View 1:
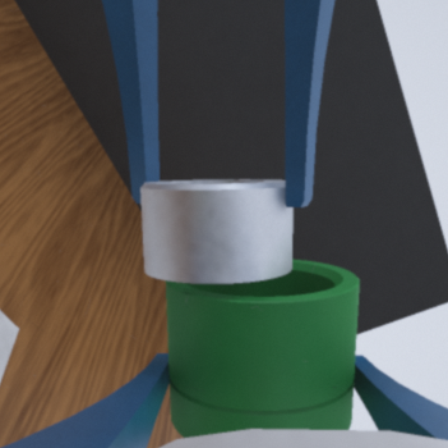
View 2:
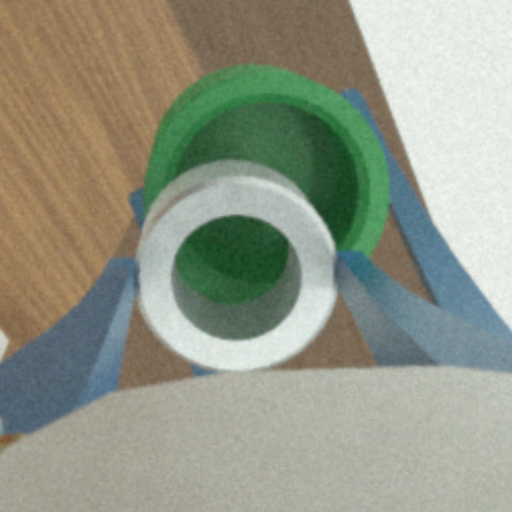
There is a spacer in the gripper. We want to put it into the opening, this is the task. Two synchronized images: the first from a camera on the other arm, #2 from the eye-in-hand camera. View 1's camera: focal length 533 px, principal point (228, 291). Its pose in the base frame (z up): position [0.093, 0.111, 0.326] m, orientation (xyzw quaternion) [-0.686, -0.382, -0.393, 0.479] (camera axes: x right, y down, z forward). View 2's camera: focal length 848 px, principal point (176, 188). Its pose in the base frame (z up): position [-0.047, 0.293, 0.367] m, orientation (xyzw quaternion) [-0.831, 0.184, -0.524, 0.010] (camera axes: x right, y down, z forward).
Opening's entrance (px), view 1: (261, 275)
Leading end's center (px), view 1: (218, 267)
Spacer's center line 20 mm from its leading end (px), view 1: (217, 189)
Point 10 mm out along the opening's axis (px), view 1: (261, 239)
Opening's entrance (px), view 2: (266, 196)
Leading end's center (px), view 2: (231, 249)
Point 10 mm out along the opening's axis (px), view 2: (271, 206)
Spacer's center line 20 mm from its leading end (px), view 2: (235, 275)
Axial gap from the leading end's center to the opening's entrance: 3.6 mm
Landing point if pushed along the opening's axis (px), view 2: (230, 245)
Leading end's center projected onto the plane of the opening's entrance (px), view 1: (218, 281)

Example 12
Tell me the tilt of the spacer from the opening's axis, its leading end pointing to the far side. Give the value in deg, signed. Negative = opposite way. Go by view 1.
-1

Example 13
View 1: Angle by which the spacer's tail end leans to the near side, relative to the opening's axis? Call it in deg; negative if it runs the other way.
-1

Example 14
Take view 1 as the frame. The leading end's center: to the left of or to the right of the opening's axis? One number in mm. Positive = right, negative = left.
-11.5

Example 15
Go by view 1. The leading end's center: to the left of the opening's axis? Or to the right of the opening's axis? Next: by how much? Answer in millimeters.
Left, 11.5 mm

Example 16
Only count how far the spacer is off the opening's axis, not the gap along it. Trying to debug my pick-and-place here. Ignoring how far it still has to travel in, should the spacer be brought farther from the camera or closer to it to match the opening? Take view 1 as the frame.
Farther

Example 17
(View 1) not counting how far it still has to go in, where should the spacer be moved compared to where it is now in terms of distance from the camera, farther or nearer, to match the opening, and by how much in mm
farther, 6.4 mm
